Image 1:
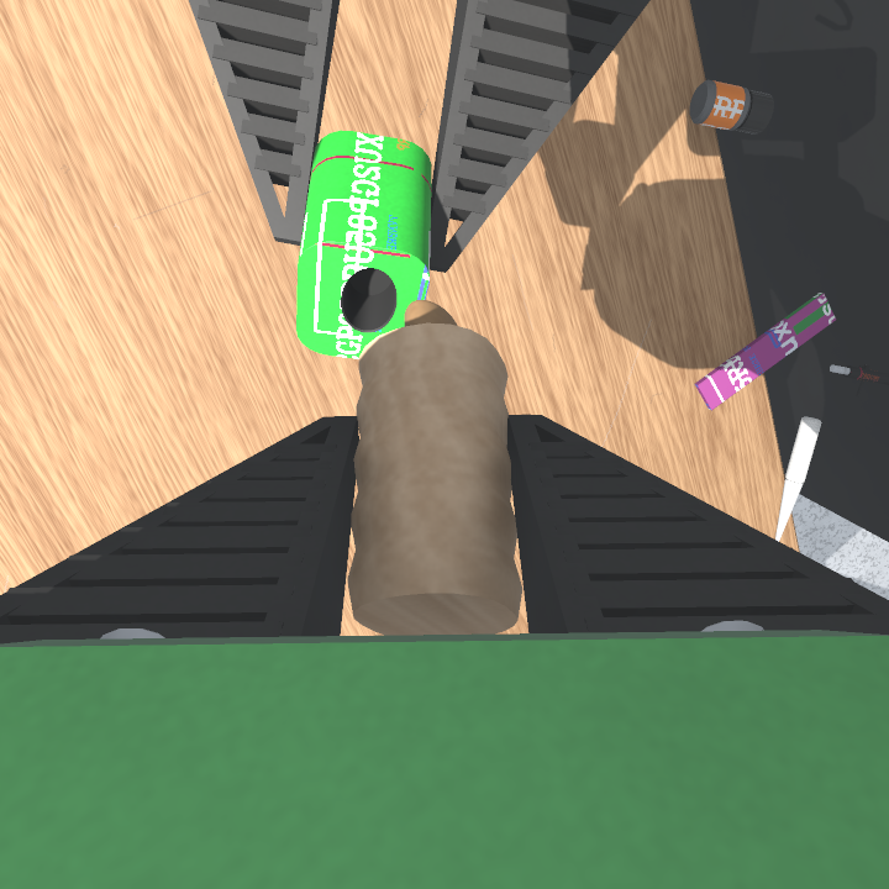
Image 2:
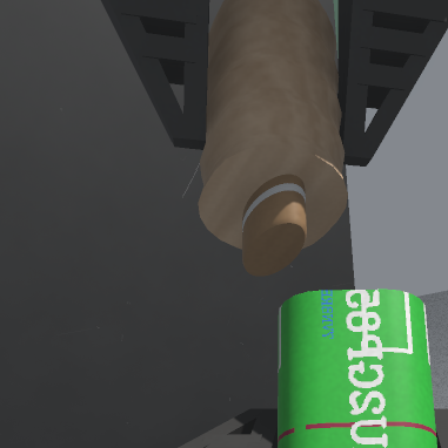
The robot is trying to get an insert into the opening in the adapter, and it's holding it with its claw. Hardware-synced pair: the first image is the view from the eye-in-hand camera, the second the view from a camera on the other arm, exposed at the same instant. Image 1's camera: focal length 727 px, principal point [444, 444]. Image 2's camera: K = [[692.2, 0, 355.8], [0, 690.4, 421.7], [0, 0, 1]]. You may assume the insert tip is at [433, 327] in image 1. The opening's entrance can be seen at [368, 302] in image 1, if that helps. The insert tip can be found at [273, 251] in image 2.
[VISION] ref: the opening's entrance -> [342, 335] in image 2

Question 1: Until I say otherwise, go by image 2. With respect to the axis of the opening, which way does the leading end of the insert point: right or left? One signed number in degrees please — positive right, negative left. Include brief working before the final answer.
Leading end at [273, 251]
30 mm back along its center line: [271, 104]
If it were straight, that would be at [275, 100]
The difference has a component of 4.6 px left
At about 6.07 px/mm, that's 4.6 / 6.07 = 0.8 mm
Its rear end leans asin(0.8 / 30) = 2° that way, so its leading end points right
=> +2

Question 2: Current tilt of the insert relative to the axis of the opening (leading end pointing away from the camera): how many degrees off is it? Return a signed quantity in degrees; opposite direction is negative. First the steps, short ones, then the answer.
Leading end at [273, 251]
30 mm back along its center line: [271, 104]
If it were straight, that would be at [275, 100]
The difference has a component of 4.7 px away from the camera
At about 4.86 px/mm, that's 4.7 / 4.86 = 1.0 mm
Its rear end leans asin(1.0 / 30) = 2° that way, so its leading end points toward the camera
=> -2

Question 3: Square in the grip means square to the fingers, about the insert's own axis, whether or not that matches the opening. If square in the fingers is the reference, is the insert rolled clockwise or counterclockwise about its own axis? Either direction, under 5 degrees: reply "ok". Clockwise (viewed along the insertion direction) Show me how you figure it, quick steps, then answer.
Across its leading end, its midline runs from [251, 243] to [295, 258]
Square in the fingers, that would run from [249, 249] to [297, 252]
So it's rolled about 22° counterclockwise
=> Counterclockwise

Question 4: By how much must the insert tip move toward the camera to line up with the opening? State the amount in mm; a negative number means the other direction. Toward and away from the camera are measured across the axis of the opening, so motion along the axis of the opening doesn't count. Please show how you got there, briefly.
Image 2: leading end at [273, 251], opening at [342, 335]
Image 1: leading end at [433, 327], opening at [368, 302]
Let g be the gap along the axis, d the offset away from image 2's camera, and s the offset to the right in image 2
s ≈ -10.2 mm
In image 2 it looks 12.8 mm out along the axis: 0.87 g - 0.49 d - 0.03 s = 12.8
In image 1 it looks 2.8 mm out along the axis: 0.75 g + 0.66 d - 0.01 s = 2.8
Solving: g = 10.2 mm, d = -7.5 mm
=> -7.5

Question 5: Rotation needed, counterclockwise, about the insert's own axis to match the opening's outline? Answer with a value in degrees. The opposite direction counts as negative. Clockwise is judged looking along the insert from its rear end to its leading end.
-32

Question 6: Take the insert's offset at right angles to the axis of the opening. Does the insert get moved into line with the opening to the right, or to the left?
right

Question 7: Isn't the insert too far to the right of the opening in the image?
No
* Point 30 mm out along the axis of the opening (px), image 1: [357, 454]
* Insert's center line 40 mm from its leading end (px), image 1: [436, 572]
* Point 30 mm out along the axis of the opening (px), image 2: [337, 181]
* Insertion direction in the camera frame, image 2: [0.04, 0.93, -0.38]
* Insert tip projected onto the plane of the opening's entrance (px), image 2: [273, 310]
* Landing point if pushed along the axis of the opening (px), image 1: [434, 278]
